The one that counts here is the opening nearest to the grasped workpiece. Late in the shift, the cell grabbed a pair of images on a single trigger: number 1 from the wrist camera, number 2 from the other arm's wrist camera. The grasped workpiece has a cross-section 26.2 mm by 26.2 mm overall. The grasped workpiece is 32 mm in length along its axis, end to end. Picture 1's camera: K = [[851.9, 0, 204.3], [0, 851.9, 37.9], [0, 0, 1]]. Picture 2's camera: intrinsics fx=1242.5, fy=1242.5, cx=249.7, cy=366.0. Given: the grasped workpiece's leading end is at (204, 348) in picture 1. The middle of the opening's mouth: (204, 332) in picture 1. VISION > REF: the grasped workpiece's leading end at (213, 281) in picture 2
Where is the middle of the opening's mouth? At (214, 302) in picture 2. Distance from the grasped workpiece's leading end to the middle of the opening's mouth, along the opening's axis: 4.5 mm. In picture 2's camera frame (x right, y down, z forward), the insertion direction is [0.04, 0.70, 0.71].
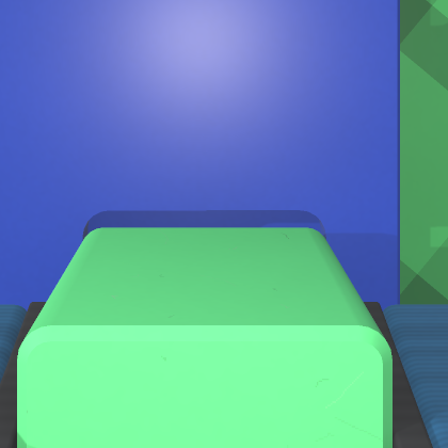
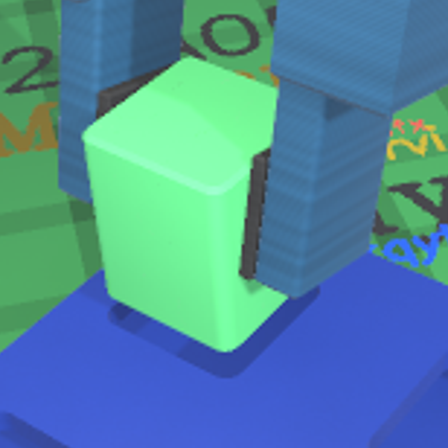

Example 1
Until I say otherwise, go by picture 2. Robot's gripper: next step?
It's lined up and straight, so slide it straight in.

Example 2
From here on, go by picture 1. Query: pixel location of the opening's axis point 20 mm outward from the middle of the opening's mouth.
(205, 410)

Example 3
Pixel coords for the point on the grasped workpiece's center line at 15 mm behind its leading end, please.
(204, 410)

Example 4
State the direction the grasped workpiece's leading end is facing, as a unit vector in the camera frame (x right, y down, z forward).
[0.00, 0.00, 1.00]

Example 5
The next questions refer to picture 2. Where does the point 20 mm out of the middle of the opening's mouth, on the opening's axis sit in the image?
(206, 207)

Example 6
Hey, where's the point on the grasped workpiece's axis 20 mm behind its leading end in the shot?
(205, 183)

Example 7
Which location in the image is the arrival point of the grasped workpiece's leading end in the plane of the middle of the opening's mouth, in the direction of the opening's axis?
(215, 301)

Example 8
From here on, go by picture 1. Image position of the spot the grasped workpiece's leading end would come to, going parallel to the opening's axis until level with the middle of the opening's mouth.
(204, 333)
